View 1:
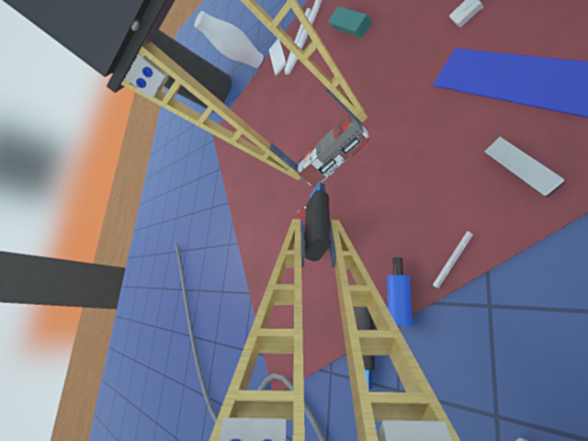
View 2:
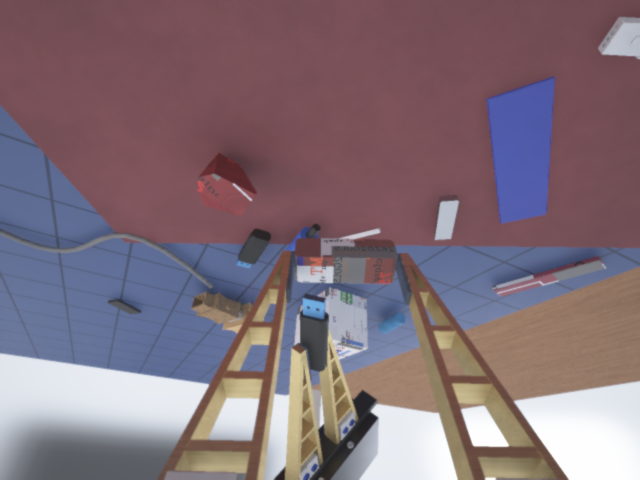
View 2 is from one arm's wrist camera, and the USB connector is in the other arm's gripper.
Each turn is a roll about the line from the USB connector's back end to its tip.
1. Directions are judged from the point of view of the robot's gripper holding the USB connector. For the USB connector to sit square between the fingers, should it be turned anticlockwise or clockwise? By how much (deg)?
25° anticlockwise
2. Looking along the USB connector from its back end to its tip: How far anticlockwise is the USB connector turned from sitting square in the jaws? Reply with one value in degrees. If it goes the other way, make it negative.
-25
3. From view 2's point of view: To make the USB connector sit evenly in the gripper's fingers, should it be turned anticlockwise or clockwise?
Clockwise
